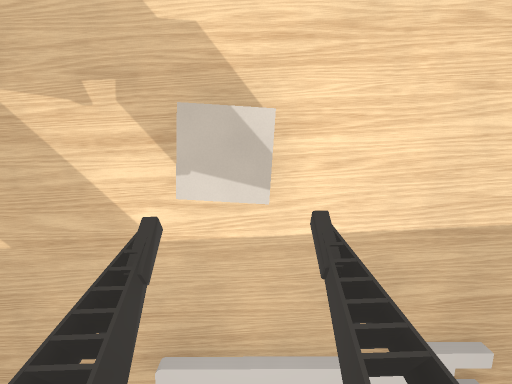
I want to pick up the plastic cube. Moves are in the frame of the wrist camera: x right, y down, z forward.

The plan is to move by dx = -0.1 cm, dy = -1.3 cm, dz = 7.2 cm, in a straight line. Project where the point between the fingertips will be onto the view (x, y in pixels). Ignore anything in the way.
(241, 192)

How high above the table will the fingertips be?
-1.2 cm

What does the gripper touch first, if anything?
The table

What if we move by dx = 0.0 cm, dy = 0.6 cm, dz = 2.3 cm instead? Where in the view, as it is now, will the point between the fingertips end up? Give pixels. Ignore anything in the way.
(238, 226)

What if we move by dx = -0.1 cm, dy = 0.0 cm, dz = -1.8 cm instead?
(230, 224)

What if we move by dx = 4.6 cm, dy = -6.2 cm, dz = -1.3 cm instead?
(338, 82)

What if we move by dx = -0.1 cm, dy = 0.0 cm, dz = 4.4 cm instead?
(238, 213)
